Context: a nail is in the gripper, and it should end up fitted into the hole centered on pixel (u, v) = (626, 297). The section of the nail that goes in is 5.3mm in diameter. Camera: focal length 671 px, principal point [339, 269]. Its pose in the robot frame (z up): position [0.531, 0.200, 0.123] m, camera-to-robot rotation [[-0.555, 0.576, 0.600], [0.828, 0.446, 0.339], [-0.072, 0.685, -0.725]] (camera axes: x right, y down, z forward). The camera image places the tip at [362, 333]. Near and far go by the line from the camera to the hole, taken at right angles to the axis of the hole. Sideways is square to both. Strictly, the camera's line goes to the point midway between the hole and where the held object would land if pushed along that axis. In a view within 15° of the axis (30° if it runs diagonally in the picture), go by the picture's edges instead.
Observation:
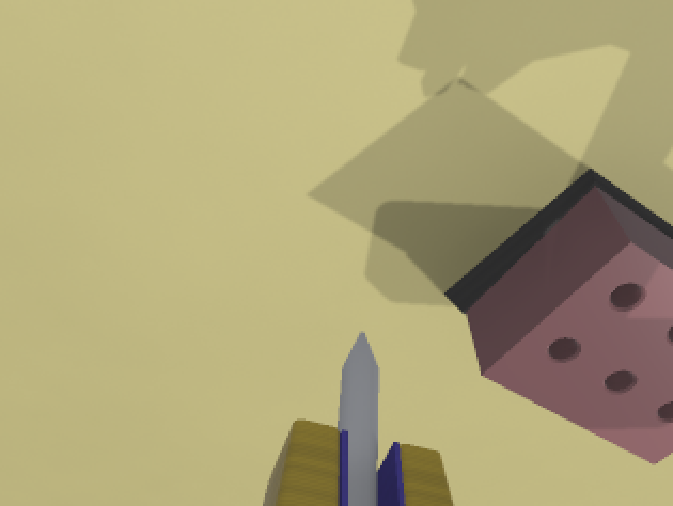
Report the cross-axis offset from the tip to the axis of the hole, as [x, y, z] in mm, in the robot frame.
[-18.6, 51.1, -2.7]
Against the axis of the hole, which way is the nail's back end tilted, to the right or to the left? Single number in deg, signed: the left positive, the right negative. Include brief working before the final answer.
Tip at [362, 333]
20 mm back along its center line: [357, 434]
If it were straight, that would be at [367, 437]
The difference has a component of 8.1 px to the left
At about 7.45 px/mm, that's 8.1 / 7.45 = 1.1 mm
Its back end leans asin(1.1 / 20) = 3° that way, so its tip points to the right
So: 3
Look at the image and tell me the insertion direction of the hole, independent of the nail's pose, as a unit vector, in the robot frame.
[0.14, 0.00, -0.99]
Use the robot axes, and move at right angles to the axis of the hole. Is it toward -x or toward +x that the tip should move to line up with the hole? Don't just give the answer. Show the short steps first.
Move to the right ≈ 44.2 mm, along [-0.82, 0.56, -0.12]
Move further from the camera ≈ 31.8 mm, along [0.55, 0.83, 0.08]
x: 44.2 × -0.82 + 31.8 × 0.55 = -18.8 mm
So: -x
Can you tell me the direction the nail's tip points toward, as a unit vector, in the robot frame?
[0.12, 0.07, -0.99]
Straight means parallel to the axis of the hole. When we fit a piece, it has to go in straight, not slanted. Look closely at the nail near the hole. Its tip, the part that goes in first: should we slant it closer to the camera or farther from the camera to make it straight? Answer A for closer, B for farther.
A
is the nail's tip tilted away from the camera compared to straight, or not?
yes
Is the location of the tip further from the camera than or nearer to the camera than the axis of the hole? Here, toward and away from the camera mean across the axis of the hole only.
Nearer
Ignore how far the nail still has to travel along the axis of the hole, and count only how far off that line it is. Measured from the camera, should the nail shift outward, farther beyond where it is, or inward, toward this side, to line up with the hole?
Outward
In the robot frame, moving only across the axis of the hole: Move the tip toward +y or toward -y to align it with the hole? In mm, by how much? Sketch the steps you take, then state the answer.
Move to the right ≈ 44.2 mm, along [-0.82, 0.56, -0.12]
Move further from the camera ≈ 31.8 mm, along [0.55, 0.83, 0.08]
y: 44.2 × 0.56 + 31.8 × 0.83 = 51.1 mm
So: 51.1 mm +y
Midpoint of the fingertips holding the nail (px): [353, 469]
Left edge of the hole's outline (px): [610, 301]
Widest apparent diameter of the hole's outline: 34 px
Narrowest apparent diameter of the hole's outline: 23 px
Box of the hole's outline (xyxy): [610, 284, 643, 309]
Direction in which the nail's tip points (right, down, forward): [0.06, -0.58, 0.81]
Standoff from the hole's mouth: 24.6 mm
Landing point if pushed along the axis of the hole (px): [357, 243]
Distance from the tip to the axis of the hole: 54.5 mm
